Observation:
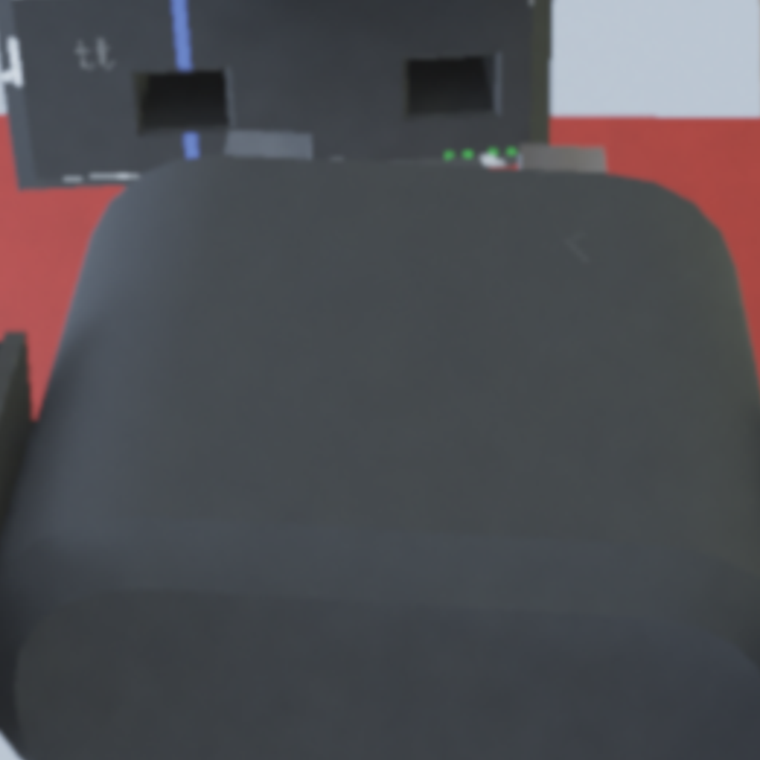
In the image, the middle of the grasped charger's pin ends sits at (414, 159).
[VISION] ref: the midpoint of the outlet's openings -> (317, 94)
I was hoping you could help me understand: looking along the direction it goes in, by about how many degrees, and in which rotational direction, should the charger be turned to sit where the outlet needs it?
4° counterclockwise
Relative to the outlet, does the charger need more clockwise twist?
No.
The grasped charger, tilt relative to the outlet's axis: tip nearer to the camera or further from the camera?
Nearer
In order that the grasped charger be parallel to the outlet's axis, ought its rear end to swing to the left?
No
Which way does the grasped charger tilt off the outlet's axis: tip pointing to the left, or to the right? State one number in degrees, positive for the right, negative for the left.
5
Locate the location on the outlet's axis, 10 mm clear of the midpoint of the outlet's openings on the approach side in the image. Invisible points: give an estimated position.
(321, 147)
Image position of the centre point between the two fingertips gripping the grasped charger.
(401, 464)
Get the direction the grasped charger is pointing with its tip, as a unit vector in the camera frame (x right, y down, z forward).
[0.07, -0.60, 0.80]
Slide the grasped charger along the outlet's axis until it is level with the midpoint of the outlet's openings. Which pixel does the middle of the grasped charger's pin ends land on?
(403, 88)
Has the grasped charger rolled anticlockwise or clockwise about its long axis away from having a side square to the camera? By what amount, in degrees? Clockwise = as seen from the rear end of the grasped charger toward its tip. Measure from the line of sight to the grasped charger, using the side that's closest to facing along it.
1° clockwise
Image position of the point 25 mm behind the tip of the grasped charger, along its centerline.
(406, 339)
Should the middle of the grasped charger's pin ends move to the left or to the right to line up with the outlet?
Left
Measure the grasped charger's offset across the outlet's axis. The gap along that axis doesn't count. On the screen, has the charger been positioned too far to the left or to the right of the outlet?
It has been positioned too far to the right.
